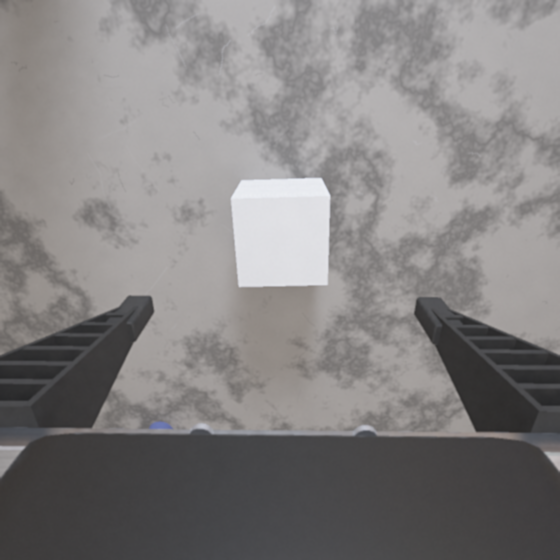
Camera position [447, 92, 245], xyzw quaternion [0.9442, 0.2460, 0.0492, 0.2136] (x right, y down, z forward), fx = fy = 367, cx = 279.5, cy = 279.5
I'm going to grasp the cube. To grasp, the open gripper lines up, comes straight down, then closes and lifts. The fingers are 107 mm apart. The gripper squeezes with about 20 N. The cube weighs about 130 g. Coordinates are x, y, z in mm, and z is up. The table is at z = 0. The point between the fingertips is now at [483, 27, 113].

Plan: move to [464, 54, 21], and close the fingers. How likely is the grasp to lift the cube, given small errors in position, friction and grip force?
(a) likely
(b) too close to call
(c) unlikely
a

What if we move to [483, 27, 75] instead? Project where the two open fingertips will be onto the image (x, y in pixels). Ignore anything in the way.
[178, 267] and [390, 268]

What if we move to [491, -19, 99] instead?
[145, 367] and [360, 369]

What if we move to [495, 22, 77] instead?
[195, 288] and [404, 289]

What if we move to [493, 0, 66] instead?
[181, 307] and [371, 308]

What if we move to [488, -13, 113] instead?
[134, 377] and [369, 379]

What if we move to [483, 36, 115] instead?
[159, 290] and [429, 291]

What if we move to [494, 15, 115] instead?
[166, 338] and [418, 340]
